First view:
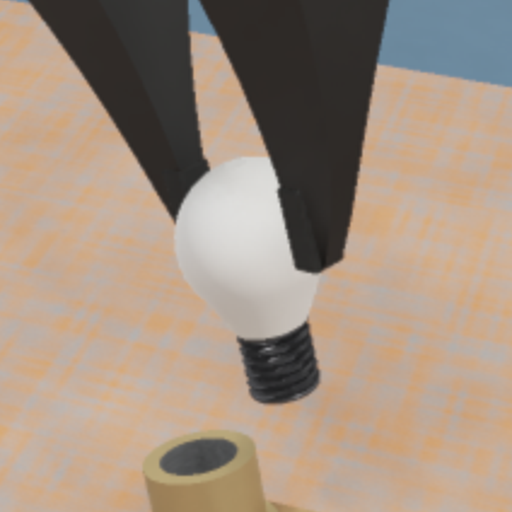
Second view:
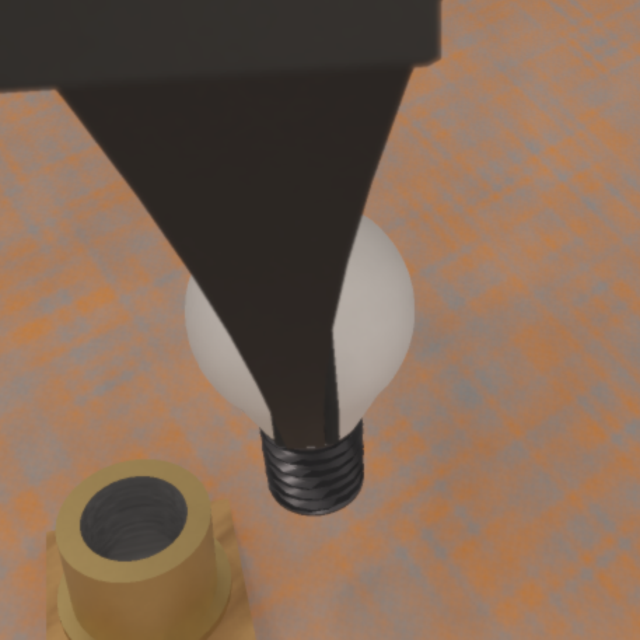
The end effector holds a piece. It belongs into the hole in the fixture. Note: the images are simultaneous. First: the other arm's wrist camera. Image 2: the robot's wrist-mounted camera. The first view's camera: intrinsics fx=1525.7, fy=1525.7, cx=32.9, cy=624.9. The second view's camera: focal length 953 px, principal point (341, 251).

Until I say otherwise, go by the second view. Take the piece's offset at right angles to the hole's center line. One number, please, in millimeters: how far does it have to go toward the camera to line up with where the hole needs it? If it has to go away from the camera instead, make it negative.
+1.3 mm

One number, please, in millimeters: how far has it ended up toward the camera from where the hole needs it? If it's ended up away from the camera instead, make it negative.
-1.3 mm

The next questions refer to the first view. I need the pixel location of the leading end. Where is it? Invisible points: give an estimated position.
(285, 387)

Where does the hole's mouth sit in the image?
(198, 456)

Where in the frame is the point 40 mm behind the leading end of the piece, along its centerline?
(241, 188)

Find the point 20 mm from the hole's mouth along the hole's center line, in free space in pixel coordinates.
(178, 356)

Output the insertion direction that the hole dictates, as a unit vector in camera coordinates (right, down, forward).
[0.23, 0.83, 0.51]

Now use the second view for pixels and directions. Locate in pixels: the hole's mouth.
(134, 516)

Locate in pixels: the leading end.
(316, 479)

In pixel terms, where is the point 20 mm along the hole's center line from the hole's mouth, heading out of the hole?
(116, 412)

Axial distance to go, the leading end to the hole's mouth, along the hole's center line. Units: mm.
2.0 mm

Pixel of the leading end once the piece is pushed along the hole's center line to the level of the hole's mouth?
(316, 488)

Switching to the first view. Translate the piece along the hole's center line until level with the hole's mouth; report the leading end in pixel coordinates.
(287, 397)

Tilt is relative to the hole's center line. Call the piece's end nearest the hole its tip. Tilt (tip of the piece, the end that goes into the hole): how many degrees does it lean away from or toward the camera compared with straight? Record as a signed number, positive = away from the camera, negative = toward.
2°

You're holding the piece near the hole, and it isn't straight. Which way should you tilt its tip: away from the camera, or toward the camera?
toward
